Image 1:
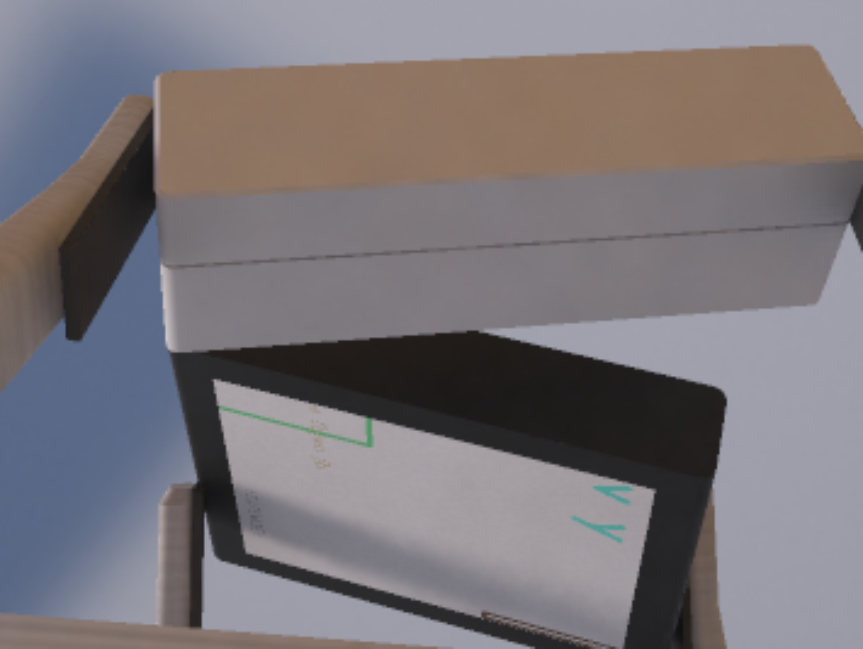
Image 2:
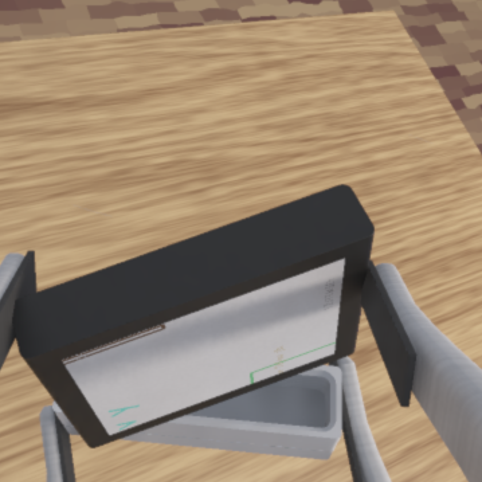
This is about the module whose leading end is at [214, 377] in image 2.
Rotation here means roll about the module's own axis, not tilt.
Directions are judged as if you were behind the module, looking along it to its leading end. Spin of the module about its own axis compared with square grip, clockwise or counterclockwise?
Counterclockwise
